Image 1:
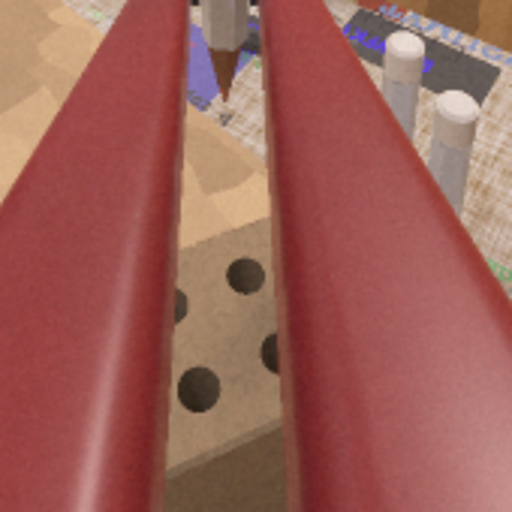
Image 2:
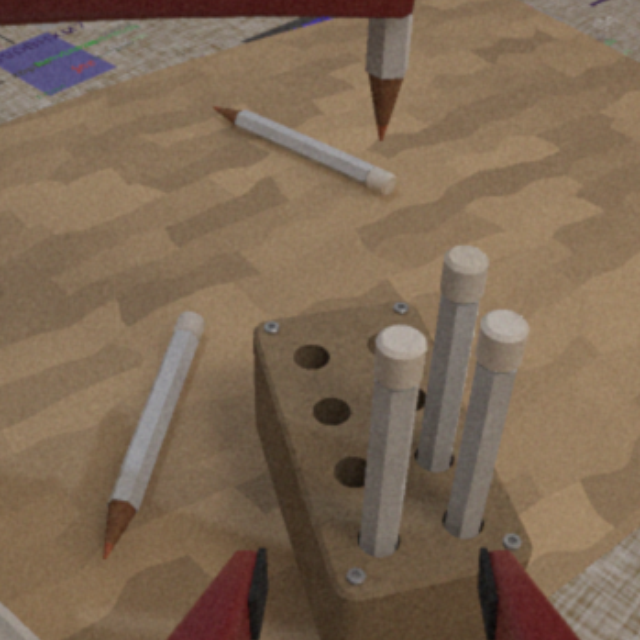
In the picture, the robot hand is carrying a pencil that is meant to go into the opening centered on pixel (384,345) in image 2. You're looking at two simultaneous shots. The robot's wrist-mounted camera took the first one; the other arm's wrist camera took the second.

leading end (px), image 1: (224, 100)
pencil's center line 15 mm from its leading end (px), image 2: (385, 81)
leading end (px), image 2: (380, 140)
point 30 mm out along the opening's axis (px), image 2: (393, 261)
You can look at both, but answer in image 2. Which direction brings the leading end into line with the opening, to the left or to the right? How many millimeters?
5.5 mm right
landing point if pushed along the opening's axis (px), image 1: (224, 325)
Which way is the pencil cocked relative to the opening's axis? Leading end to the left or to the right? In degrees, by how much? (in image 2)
0°
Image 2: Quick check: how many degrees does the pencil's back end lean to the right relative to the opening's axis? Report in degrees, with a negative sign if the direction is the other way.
0
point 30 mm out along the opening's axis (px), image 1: (165, 225)
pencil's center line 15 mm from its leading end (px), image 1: (224, 46)
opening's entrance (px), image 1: (168, 306)
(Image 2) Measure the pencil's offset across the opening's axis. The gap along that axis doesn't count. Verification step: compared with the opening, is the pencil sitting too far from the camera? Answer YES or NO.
NO
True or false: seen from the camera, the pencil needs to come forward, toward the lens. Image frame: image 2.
False
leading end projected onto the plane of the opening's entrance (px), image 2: (362, 378)
